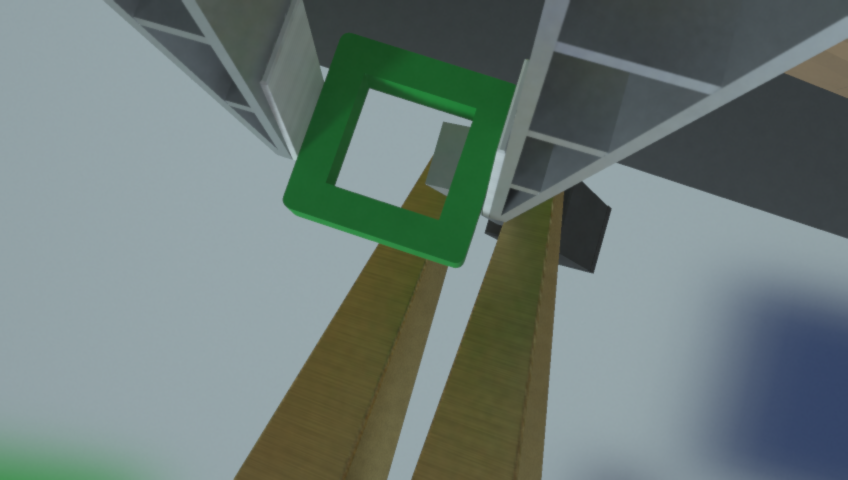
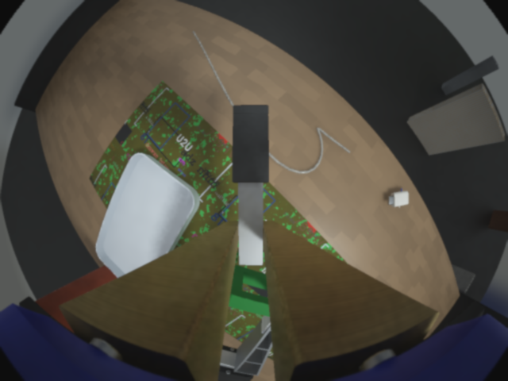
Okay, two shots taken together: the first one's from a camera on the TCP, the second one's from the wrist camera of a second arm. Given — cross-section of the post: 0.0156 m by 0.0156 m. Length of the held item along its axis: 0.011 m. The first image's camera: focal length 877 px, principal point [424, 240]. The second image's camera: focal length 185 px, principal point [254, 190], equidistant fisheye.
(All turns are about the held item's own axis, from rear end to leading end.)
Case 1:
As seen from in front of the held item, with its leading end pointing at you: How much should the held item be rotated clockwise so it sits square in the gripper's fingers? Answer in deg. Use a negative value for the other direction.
2
